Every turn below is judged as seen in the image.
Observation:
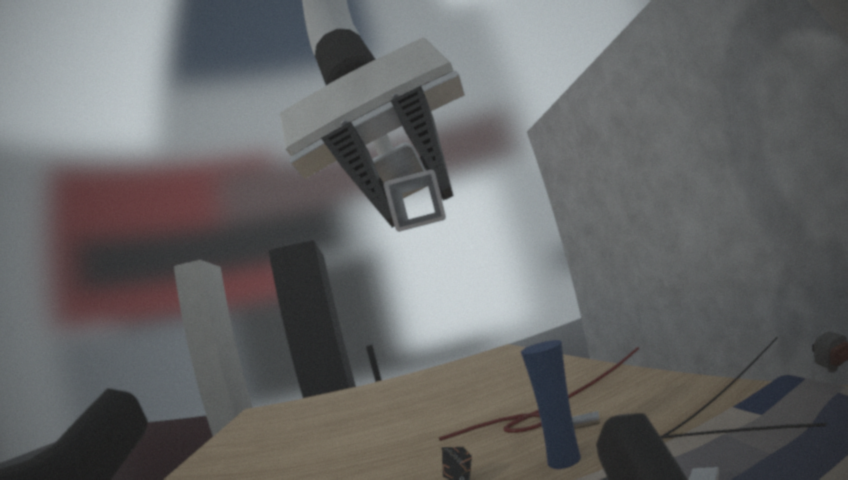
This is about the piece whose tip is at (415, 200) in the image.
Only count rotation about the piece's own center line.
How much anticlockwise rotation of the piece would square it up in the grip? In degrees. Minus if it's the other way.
13
